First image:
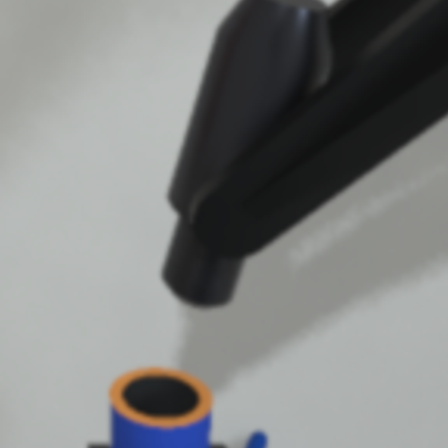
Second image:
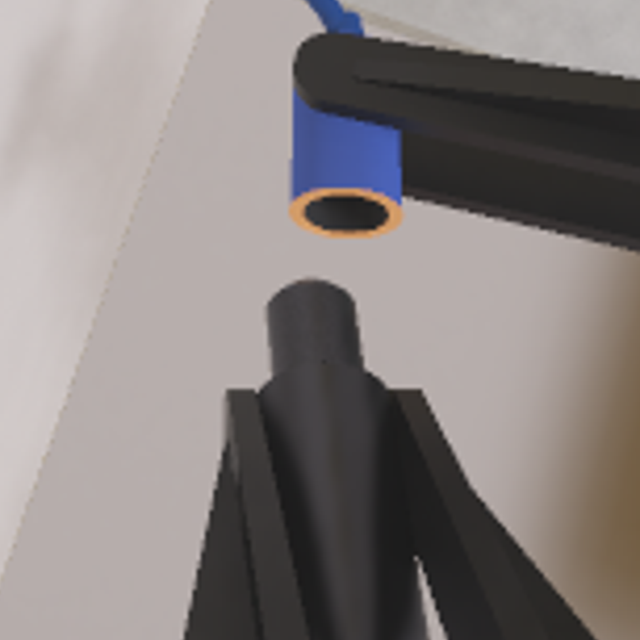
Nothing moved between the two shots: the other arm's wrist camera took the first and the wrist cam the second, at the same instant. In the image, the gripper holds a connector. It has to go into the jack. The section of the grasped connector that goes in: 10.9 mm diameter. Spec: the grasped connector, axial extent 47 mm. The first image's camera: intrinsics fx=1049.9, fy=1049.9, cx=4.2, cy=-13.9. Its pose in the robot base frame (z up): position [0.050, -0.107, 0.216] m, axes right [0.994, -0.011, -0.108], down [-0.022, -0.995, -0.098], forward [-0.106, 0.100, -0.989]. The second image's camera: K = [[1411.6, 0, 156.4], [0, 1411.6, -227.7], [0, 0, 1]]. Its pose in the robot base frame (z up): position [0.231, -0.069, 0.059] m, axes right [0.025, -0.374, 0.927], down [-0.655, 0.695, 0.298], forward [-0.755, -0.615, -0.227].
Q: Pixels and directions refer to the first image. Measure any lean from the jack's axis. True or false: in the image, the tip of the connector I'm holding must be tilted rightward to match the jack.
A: True
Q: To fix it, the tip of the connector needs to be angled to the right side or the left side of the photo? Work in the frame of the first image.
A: It needs to be angled to the right side.
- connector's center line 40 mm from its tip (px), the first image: [274, 43]
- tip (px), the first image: [194, 293]
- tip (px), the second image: [309, 298]
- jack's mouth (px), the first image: [160, 396]
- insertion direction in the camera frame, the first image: [0.02, 0.98, 0.19]
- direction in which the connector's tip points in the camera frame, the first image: [-0.22, 0.93, 0.30]
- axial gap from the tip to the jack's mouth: 13.7 mm
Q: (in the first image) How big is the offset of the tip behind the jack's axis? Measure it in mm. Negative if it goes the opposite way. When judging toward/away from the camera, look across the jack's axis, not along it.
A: 5.4
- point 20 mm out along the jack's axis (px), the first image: [162, 267]
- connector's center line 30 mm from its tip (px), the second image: [338, 546]
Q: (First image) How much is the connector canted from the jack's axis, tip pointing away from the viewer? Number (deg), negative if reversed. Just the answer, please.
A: 4
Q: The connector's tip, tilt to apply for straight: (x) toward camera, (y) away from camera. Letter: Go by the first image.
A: x
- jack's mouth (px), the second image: [345, 213]
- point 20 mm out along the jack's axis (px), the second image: [346, 369]
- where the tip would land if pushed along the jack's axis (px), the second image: [310, 193]
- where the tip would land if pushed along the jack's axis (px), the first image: [192, 377]
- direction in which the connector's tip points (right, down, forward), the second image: [-0.01, -0.55, 0.83]
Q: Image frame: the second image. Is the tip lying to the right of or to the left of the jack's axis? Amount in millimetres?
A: left, 4.5 mm
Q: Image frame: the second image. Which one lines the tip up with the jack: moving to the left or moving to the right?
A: right
